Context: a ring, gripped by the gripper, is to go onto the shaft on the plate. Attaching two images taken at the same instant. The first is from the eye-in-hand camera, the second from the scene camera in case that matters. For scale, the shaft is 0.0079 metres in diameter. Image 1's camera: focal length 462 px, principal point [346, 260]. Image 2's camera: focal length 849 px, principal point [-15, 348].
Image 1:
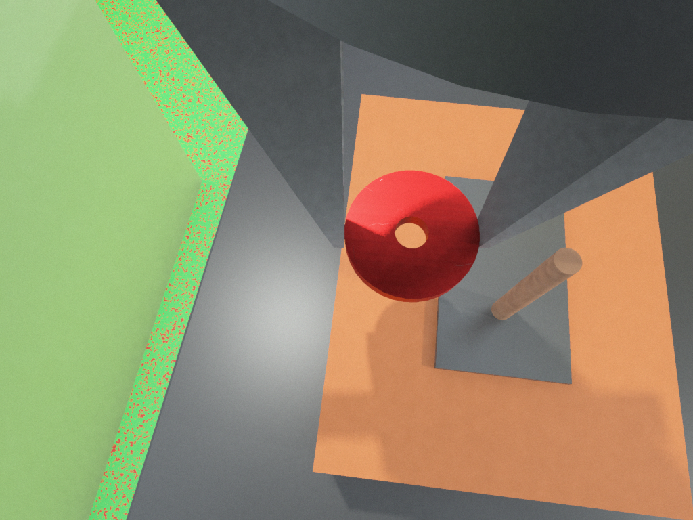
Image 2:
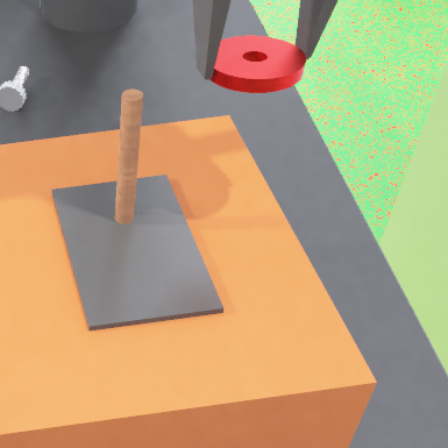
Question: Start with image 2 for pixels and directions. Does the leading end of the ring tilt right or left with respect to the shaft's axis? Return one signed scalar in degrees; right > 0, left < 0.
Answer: 1
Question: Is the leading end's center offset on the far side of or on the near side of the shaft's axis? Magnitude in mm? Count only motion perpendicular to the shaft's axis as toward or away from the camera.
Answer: far side, 15.1 mm
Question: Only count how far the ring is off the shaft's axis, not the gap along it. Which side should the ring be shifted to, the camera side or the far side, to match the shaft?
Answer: The camera side, 15.1 mm.
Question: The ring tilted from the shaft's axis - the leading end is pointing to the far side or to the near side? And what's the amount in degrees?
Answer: near side, 5°
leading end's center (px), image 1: [409, 238]
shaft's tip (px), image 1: [568, 260]
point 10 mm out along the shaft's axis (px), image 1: [585, 247]
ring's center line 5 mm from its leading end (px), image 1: [411, 232]
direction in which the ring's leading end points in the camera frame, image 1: [0.03, 0.26, 0.97]
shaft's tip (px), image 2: [132, 95]
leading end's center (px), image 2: [252, 70]
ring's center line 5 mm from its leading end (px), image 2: [254, 57]
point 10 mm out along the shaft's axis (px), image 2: [134, 70]
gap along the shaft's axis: 3.8 mm
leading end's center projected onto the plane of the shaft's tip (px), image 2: [251, 79]
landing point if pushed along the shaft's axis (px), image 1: [407, 243]
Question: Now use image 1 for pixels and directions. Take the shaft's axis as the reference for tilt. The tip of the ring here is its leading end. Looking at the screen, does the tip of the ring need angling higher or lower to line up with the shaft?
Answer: Lower
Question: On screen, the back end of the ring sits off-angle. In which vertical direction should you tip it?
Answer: Up
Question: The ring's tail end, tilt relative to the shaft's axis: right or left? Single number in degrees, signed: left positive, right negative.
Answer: 1
